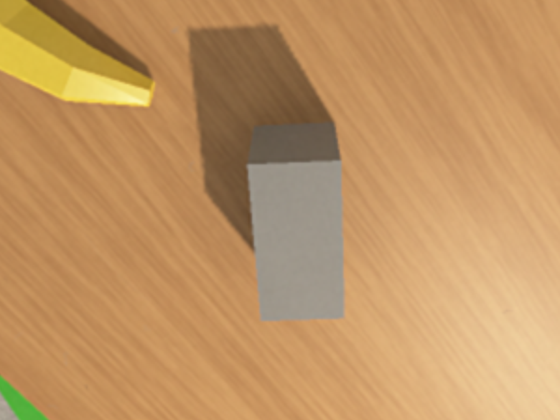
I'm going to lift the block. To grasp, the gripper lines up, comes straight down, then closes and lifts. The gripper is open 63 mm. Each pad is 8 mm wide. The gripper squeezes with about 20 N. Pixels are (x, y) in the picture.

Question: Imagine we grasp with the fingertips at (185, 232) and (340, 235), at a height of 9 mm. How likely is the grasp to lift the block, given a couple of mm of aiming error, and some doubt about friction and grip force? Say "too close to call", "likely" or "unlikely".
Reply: too close to call
